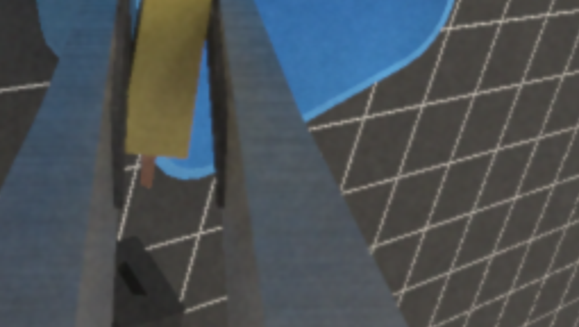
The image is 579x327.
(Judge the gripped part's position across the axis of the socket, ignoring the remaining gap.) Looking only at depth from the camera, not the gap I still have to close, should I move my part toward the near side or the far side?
Toward the near side.

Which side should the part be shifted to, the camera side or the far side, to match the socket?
The camera side, 1.7 mm.

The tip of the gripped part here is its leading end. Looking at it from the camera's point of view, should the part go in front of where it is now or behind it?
front

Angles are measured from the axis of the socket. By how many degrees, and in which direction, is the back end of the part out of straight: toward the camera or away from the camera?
4°, toward the camera

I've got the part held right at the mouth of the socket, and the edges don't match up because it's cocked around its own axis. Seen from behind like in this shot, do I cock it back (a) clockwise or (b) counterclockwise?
b

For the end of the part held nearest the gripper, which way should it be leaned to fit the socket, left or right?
right

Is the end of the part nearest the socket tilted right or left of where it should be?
right

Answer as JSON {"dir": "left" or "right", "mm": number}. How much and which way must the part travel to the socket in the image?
{"dir": "right", "mm": 1.3}
